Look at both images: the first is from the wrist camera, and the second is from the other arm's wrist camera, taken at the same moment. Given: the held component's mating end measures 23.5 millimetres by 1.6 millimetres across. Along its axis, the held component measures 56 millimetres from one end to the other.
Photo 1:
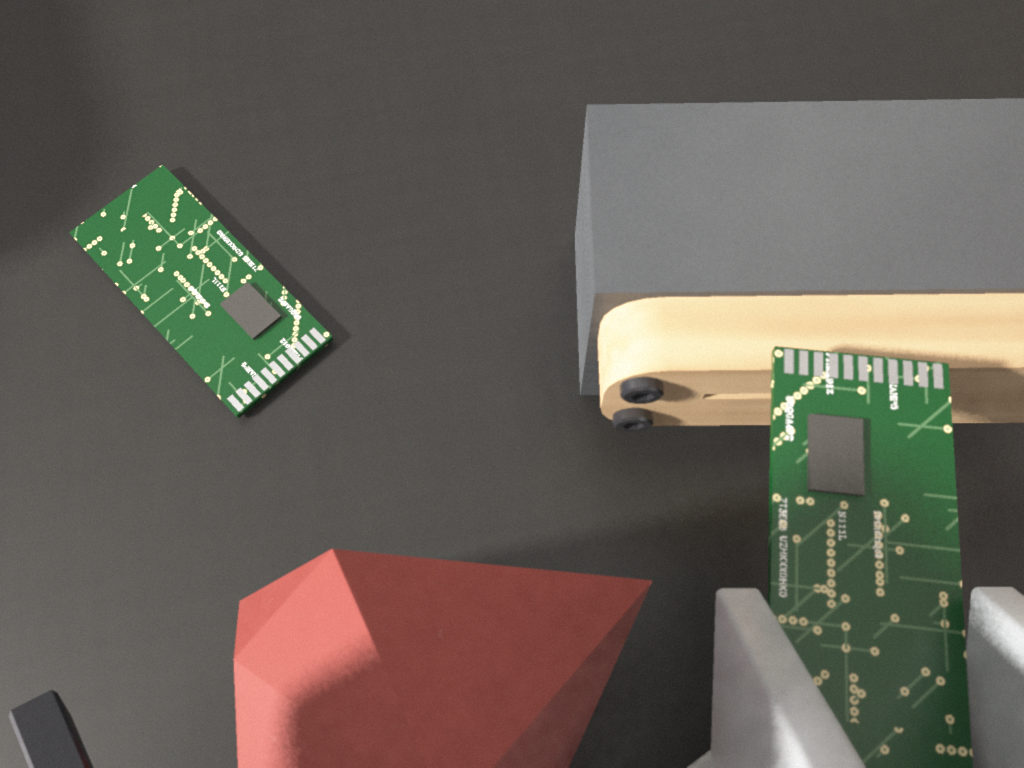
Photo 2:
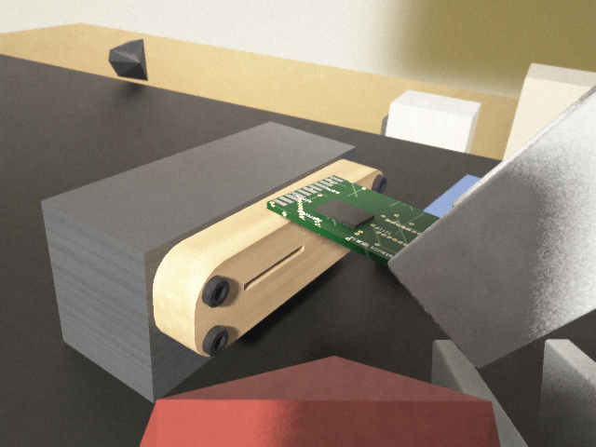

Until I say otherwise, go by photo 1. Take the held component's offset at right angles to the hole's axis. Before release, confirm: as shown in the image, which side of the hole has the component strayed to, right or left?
Right

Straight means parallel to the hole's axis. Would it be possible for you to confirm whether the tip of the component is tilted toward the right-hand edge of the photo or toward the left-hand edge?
It is tilted toward the right-hand edge.

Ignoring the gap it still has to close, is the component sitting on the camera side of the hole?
Yes

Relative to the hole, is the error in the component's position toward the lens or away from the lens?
Toward the lens
